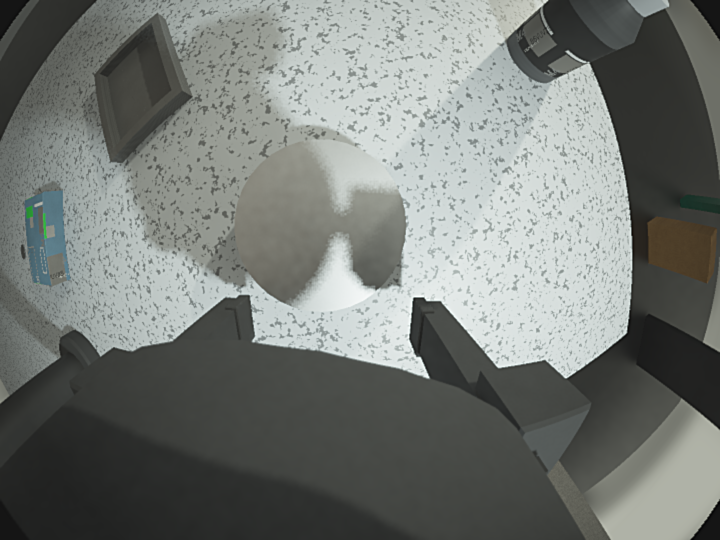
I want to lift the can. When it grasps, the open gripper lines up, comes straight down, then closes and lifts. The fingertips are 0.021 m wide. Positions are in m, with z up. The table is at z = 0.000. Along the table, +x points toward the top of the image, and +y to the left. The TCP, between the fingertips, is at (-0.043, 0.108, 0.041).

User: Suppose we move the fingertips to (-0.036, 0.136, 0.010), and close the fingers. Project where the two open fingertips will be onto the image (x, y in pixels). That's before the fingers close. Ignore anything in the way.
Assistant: (227, 285) and (353, 288)

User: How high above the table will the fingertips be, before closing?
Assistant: 0.010 m

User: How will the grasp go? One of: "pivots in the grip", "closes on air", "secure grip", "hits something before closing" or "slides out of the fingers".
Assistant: hits something before closing

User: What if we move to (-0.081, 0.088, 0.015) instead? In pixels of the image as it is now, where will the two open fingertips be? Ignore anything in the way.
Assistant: (303, 354) and (427, 353)

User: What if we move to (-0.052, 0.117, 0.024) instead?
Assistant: (249, 318) and (386, 321)
